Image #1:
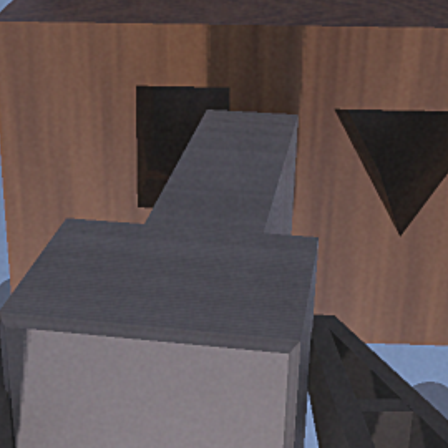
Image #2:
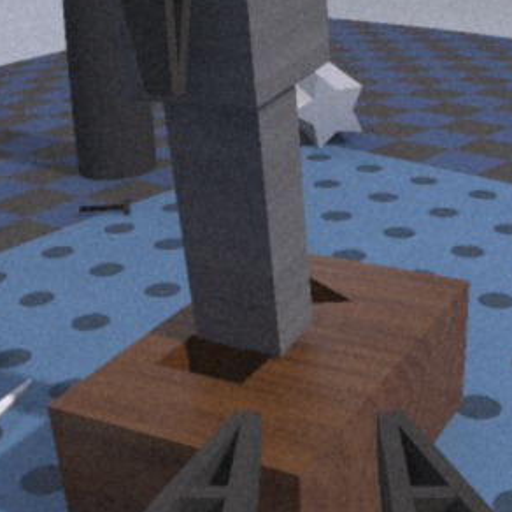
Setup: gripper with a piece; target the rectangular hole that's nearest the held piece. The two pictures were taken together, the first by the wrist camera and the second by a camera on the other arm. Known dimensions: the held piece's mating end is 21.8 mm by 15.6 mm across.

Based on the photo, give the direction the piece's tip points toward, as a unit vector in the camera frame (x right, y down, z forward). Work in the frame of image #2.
[0.06, 0.79, 0.61]
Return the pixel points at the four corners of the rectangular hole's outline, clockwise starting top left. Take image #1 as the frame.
x=135, y=85, x=230, y=87, x=226, y=209, x=137, y=207
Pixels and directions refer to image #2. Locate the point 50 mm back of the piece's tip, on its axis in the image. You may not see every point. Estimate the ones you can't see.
x=233, y=127
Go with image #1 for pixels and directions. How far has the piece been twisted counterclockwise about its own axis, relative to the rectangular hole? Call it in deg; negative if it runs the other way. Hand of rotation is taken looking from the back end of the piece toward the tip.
0
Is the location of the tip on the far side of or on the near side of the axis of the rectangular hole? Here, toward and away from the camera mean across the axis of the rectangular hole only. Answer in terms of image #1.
far side
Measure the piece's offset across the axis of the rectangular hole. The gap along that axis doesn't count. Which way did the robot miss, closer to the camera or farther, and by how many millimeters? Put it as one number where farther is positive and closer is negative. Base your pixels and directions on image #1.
+2 mm
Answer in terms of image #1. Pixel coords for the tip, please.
x=250, y=170
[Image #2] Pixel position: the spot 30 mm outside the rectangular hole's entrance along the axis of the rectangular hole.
x=206, y=229
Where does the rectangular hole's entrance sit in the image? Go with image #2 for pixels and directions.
x=215, y=357
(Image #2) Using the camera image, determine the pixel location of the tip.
x=255, y=333
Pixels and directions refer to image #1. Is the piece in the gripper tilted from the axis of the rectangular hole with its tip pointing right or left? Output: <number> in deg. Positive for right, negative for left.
7
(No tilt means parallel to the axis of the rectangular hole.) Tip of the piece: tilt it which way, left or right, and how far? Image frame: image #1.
7° to the left
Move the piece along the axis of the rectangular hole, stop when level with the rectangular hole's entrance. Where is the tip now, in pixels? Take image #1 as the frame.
x=250, y=168
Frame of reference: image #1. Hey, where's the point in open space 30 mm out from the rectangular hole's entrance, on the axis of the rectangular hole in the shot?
x=170, y=212
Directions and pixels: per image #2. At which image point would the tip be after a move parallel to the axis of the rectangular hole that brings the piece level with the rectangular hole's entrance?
x=255, y=337
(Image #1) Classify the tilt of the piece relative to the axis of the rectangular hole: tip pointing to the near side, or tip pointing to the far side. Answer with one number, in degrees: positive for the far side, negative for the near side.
-2
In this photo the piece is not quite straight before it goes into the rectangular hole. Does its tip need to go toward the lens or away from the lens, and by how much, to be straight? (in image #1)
Away from the lens, 2°
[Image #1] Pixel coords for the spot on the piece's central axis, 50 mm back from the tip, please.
x=203, y=298
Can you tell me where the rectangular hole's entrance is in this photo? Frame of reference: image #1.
x=182, y=149
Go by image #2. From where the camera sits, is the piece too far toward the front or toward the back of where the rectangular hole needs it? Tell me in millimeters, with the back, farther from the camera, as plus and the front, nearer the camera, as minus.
+9 mm
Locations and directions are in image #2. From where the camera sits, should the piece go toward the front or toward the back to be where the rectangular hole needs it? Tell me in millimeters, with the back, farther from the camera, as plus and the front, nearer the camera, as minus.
-9 mm
